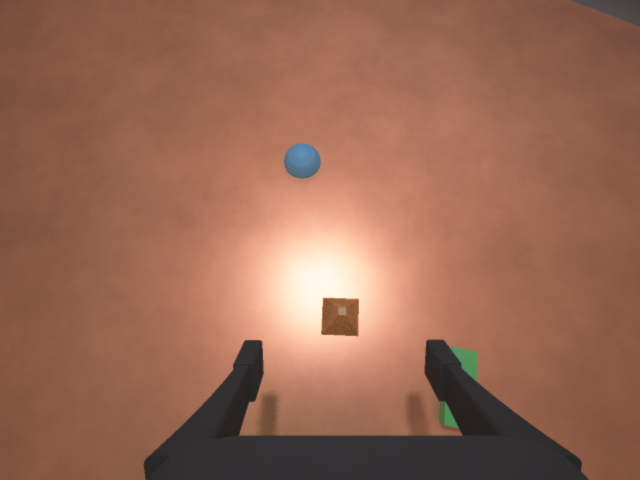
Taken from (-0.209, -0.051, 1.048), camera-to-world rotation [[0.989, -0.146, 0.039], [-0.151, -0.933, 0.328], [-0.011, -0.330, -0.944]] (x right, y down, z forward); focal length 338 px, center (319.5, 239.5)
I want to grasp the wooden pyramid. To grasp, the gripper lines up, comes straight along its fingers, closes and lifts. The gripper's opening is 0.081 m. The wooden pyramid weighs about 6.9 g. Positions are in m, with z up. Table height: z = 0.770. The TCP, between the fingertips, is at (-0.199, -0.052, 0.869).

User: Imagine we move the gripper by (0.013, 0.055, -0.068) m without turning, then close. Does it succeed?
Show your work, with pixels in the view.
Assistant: Open fingertips: (289, 277) and (397, 276)
Their height above the table: 0.031 m
Way in: clear.
Between the pads: nothing. They close 0.011 m to the side of it.
Answer: No
